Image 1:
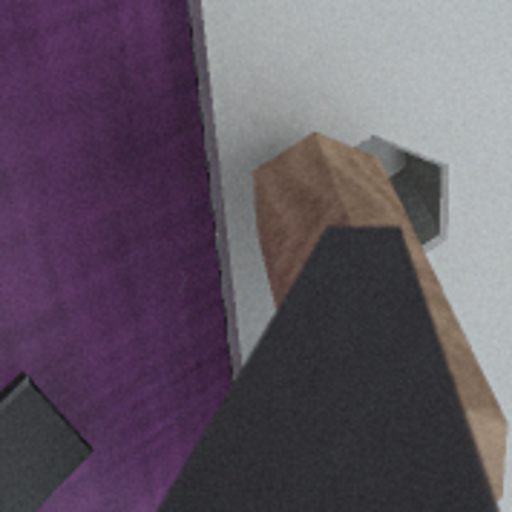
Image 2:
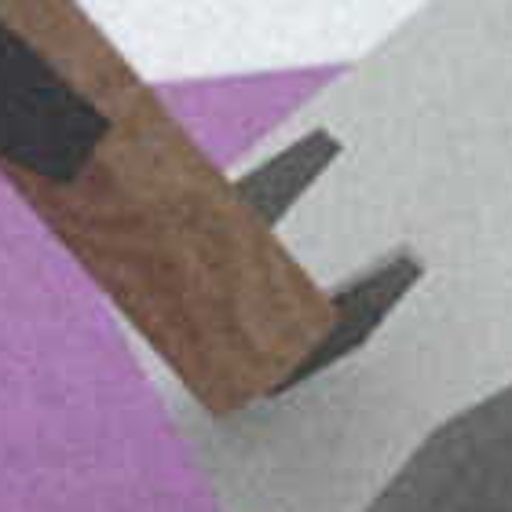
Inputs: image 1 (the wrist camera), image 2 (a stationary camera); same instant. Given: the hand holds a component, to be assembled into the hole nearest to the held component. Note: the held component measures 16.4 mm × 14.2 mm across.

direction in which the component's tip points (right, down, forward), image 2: [0.63, 0.73, 0.28]
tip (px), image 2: (271,357)
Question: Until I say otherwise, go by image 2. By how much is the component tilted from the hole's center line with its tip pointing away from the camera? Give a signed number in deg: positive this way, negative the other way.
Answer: -1
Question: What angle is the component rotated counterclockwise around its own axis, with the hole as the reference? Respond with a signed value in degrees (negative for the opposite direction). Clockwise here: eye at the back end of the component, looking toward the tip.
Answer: -1
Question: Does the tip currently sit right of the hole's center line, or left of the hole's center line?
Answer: left
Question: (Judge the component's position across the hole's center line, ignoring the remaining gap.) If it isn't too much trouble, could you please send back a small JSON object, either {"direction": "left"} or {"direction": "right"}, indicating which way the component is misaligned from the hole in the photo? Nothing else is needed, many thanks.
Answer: {"direction": "left"}
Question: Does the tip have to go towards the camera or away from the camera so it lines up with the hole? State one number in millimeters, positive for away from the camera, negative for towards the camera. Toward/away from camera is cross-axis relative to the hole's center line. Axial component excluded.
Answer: -3.6
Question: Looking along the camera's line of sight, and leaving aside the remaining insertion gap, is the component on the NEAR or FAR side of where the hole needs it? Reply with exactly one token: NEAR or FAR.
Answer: FAR
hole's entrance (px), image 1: (374,213)
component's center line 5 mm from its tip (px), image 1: (325,218)
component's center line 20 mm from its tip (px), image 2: (124,185)
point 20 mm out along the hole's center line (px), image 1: (418,315)
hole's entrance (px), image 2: (338,319)
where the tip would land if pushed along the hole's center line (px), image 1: (317,194)
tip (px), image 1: (317,196)
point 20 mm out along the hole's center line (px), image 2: (191,145)
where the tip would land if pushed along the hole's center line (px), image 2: (273,359)
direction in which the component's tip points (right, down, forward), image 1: [-0.26, -0.50, 0.83]
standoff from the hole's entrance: 0.3 mm
